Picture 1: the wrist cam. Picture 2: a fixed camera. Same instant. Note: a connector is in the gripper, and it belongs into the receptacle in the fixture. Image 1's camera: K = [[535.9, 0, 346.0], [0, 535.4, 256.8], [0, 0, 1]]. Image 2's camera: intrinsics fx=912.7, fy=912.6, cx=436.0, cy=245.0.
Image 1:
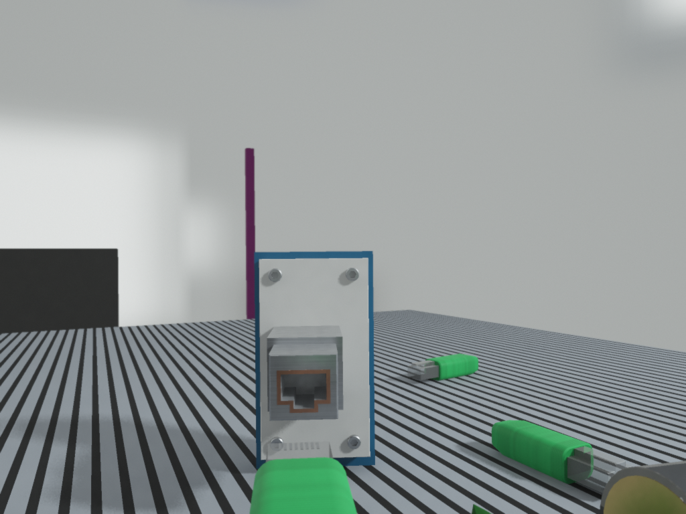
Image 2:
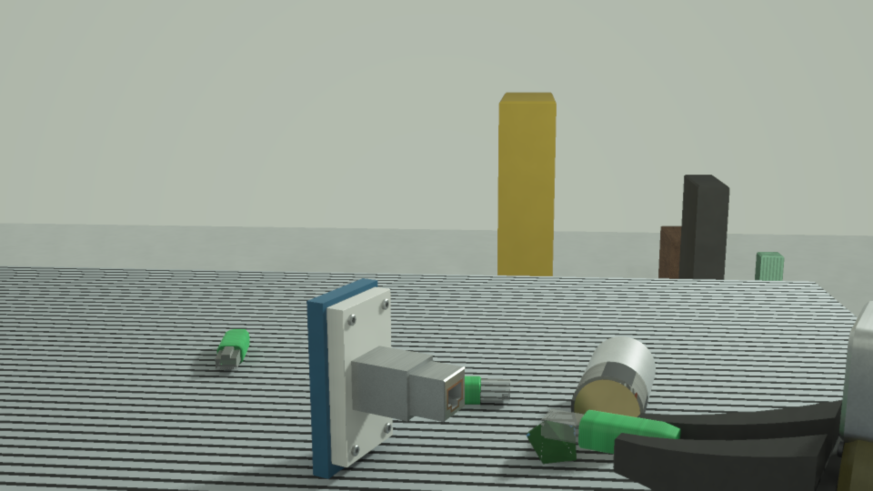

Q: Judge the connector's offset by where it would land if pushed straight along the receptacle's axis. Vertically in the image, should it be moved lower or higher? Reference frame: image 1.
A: Higher
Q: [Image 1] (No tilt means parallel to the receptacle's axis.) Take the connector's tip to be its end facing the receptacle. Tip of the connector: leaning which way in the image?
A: Left
